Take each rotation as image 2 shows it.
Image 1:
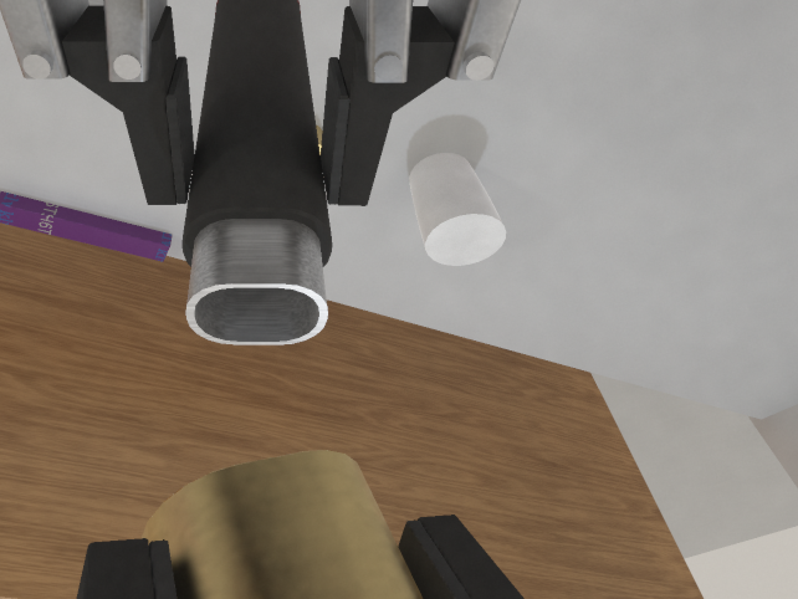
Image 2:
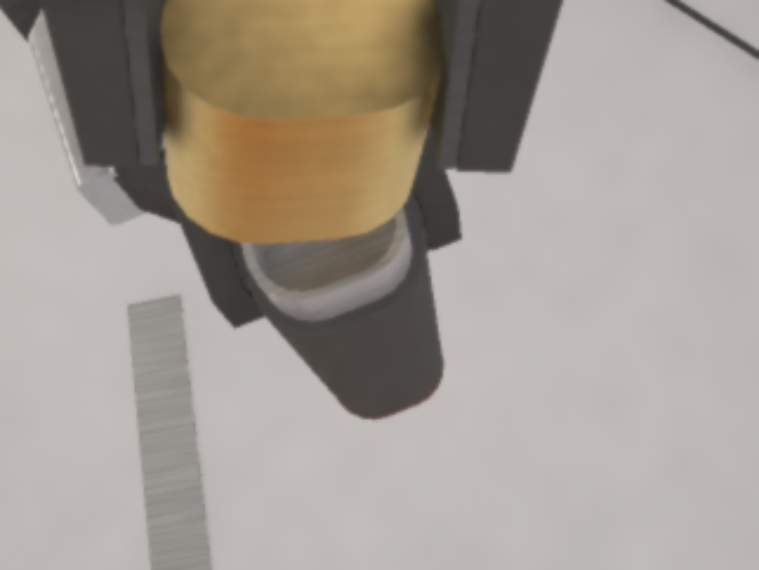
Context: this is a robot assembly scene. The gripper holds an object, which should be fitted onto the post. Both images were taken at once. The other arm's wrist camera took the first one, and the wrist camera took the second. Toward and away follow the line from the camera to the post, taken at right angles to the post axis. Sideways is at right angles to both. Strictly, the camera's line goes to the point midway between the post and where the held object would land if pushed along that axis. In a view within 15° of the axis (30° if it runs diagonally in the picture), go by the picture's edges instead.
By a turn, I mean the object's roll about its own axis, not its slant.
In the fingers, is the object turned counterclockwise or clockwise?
counterclockwise
